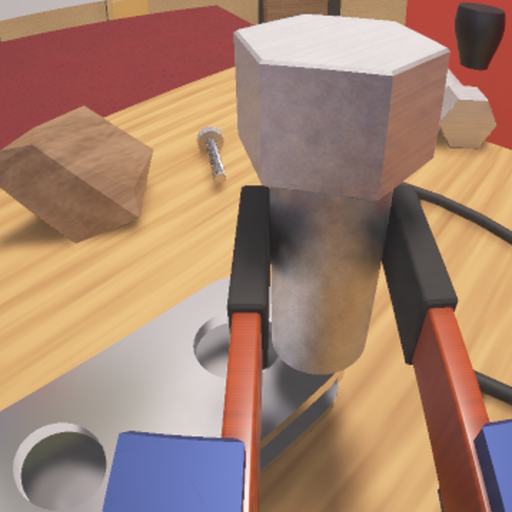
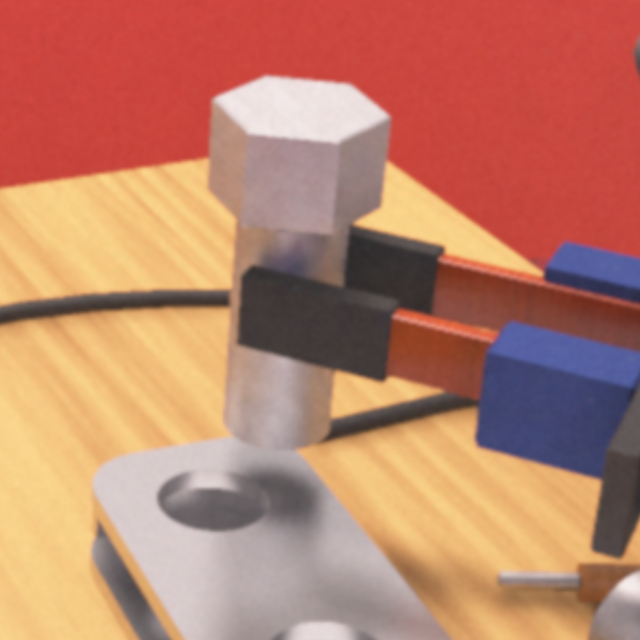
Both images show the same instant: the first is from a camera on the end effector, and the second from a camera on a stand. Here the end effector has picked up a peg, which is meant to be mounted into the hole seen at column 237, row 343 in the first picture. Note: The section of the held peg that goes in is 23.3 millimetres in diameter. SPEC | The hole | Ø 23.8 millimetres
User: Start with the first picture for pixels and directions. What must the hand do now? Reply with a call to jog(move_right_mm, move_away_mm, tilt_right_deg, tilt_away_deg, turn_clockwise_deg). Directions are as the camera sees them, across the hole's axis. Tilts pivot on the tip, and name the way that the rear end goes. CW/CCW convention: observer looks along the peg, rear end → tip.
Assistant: jog(-21.1, 5.3, 0, 0, 0)
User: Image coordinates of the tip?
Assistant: [319, 336]
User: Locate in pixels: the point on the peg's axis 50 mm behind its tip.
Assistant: [332, 161]
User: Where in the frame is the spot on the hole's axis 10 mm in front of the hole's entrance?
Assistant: [234, 319]
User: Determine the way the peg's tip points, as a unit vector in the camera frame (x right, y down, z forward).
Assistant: [0.00, 0.86, 0.52]
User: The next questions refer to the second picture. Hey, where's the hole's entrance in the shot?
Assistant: [213, 499]
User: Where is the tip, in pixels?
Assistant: [276, 422]
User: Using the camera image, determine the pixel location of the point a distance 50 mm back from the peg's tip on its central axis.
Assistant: [293, 212]
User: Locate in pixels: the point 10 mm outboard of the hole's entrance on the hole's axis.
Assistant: [215, 459]
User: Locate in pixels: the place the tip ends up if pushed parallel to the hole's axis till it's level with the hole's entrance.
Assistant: [273, 458]
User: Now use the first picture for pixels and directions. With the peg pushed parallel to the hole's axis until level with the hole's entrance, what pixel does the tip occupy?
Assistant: [317, 358]
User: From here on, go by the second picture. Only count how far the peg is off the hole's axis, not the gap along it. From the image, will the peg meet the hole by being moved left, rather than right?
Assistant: Yes
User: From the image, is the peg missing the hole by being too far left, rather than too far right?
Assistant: No
